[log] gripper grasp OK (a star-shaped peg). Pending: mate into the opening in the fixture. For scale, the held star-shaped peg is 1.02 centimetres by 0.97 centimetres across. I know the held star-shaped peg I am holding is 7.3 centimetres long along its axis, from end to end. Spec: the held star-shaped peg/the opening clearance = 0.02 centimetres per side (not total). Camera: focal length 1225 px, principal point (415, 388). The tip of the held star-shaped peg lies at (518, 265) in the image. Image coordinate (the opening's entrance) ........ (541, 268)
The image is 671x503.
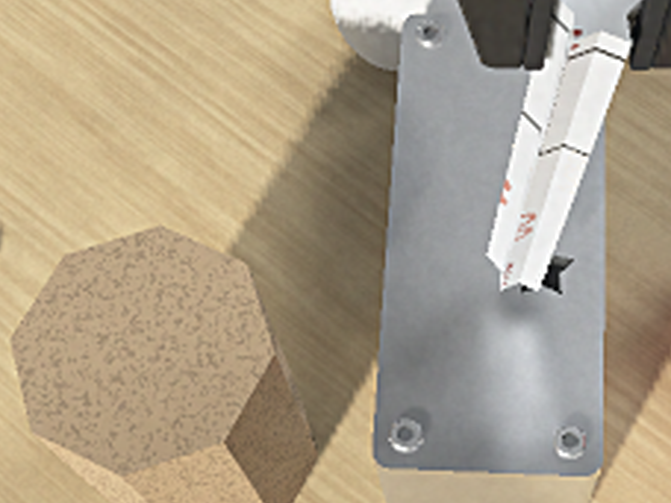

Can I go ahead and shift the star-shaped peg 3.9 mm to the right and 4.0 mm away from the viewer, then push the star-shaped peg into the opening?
Not yet. Swing the star-shaped peg's back end 5 deg to the left and 3 deg away from the viewer, pivoting on its tip. Twist it 3 deg clockwise, as seen from its back end. Then make that move, and slide it straight in.
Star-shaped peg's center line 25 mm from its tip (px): (539, 199)
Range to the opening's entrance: 21.2 cm
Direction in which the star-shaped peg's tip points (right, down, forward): [-0.04, 0.28, 0.96]
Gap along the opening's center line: 8.7 mm
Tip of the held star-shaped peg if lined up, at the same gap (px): (544, 245)
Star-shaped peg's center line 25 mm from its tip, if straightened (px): (523, 190)
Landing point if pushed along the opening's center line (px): (516, 287)
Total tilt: 6 deg
